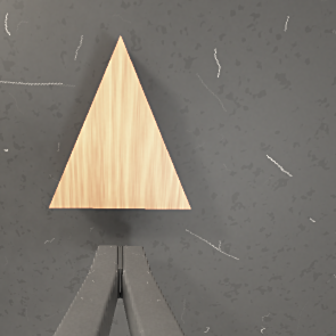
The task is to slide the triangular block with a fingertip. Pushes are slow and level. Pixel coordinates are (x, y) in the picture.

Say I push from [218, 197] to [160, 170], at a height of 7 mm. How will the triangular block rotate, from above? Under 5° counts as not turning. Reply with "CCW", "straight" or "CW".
CW
